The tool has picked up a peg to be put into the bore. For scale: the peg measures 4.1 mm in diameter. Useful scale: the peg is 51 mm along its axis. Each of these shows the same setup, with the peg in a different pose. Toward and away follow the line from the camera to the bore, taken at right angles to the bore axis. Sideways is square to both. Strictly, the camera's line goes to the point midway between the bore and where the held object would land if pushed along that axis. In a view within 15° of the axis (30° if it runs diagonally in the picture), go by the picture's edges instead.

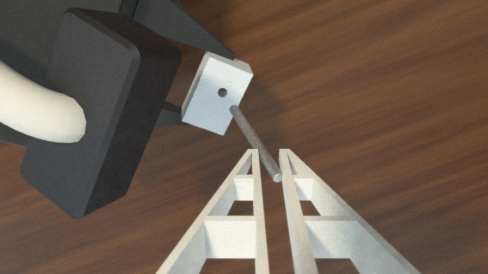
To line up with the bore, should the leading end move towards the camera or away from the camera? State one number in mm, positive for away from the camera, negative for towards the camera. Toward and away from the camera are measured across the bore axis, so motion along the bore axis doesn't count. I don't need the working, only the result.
-5.2
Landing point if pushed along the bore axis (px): [231, 101]

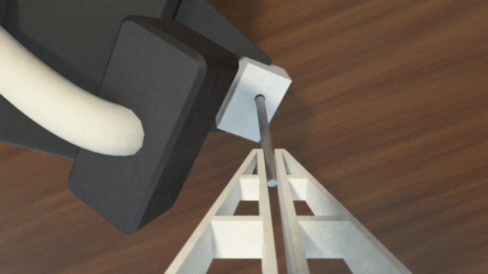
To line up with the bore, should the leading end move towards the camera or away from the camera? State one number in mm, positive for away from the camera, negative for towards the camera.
0.0
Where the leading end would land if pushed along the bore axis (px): [259, 99]

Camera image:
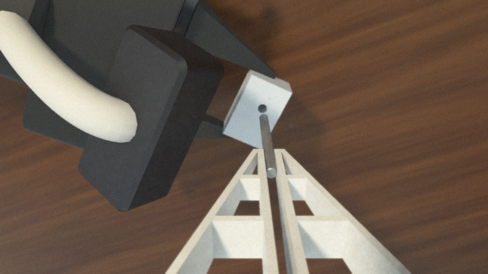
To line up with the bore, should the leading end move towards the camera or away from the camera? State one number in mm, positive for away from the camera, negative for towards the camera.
0.0
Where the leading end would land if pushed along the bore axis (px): [262, 108]

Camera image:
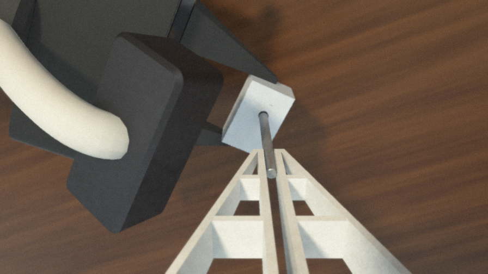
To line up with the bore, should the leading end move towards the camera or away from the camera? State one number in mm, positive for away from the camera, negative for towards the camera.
-0.1
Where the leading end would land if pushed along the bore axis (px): [263, 116]

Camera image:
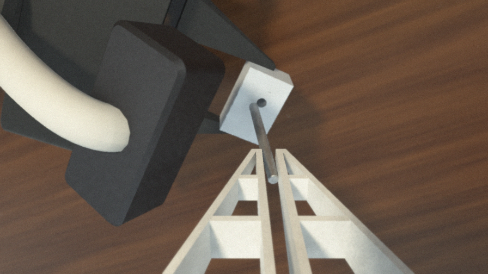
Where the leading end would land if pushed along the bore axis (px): [253, 104]

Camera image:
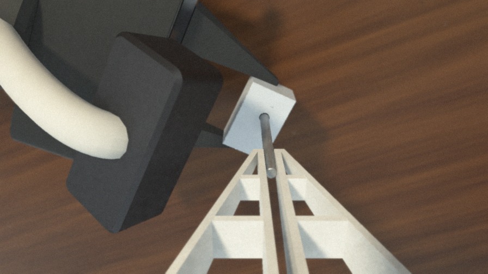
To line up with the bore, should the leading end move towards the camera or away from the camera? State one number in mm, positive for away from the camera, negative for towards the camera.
0.0
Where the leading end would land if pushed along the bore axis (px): [264, 117]

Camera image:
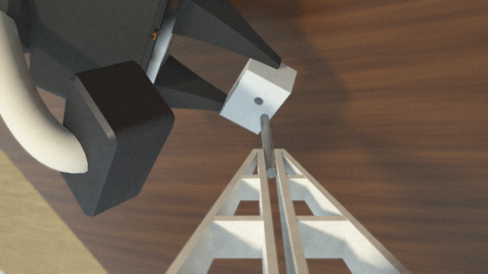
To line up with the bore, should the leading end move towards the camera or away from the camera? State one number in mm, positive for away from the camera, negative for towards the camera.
-5.4
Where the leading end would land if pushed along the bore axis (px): [266, 112]
